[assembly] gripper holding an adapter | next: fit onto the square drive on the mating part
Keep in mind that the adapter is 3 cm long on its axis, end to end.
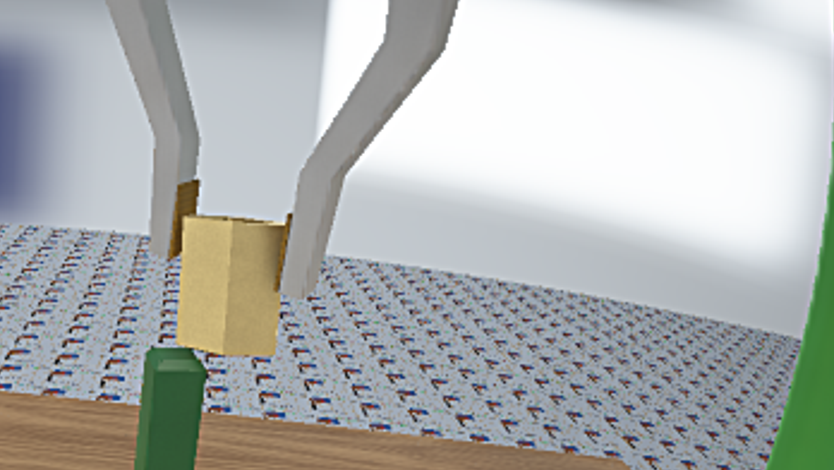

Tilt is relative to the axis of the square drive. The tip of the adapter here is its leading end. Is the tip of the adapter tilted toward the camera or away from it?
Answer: toward

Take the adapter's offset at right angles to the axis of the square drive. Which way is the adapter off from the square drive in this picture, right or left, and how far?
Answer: Right, 11.9 mm

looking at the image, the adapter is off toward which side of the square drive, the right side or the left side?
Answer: the right side

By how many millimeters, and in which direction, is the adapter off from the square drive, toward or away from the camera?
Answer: 4.4 mm away from the camera

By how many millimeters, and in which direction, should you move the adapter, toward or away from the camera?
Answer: 4.4 mm toward the camera

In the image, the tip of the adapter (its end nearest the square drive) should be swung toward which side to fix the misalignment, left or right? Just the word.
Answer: left

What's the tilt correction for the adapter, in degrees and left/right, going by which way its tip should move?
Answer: 2° left
